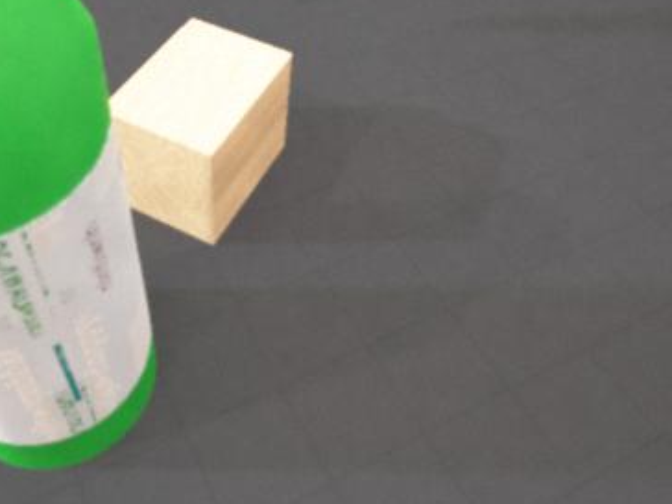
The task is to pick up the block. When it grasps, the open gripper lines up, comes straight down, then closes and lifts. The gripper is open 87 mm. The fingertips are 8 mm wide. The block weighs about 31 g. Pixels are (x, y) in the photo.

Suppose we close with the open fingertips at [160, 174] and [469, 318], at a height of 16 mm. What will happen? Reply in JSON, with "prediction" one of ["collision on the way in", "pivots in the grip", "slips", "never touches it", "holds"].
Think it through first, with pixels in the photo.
Way in: a finger hits the block at [134, 123].
Answer: {"prediction": "collision on the way in"}
